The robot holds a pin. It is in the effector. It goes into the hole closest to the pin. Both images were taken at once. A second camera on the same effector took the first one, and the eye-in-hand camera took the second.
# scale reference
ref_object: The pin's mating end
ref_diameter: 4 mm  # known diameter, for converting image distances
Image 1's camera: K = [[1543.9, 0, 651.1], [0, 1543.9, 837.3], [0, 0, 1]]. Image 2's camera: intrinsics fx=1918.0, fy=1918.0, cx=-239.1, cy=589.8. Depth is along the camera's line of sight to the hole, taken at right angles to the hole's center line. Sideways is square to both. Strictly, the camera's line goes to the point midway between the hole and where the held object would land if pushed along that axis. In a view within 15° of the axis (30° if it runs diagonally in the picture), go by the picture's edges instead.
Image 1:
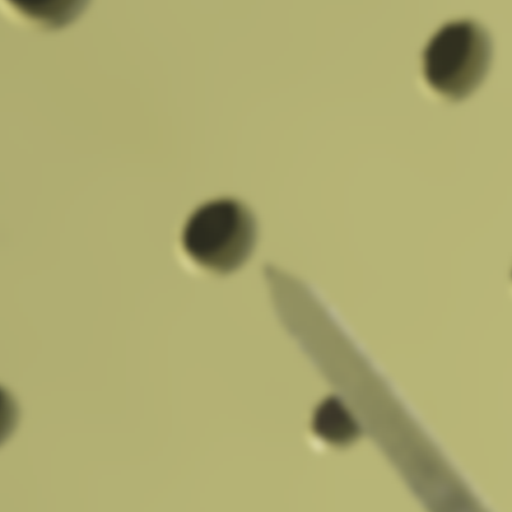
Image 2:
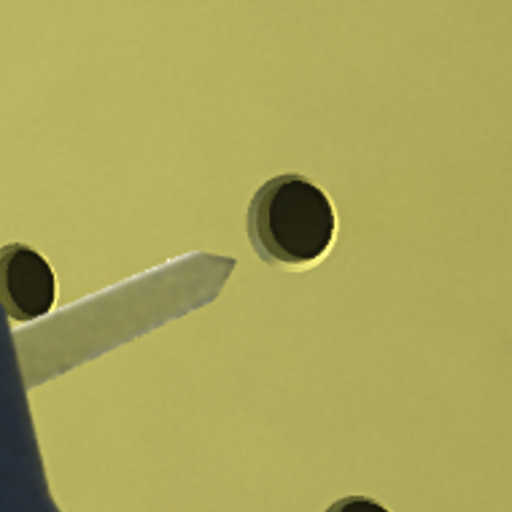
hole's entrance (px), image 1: [218, 237]
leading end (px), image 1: [265, 264]
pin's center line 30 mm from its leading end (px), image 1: [436, 481]
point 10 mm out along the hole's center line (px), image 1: [272, 301]
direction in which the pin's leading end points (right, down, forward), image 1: [-0.54, -0.71, 0.46]
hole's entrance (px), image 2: [291, 223]
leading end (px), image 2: [232, 262]
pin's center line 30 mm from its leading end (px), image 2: [32, 353]
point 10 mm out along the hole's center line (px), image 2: [231, 245]
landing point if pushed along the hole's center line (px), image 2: [278, 245]
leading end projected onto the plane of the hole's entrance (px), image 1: [223, 215]

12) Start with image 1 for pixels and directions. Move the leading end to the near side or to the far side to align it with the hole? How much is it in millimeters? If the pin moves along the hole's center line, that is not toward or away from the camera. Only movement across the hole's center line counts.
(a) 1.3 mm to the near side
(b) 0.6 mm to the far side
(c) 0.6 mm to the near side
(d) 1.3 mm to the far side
d

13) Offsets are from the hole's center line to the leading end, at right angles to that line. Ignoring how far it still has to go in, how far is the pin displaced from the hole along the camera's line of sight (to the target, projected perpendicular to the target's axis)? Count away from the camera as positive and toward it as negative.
-1.3 mm

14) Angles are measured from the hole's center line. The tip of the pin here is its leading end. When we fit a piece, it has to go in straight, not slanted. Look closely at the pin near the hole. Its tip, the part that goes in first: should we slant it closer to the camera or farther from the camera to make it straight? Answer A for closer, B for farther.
A

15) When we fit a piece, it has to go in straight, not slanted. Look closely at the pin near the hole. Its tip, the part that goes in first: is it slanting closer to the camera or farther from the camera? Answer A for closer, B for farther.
B

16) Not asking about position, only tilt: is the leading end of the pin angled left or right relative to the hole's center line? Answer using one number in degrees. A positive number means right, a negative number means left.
+2

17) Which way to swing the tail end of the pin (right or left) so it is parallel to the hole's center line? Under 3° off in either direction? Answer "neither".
neither
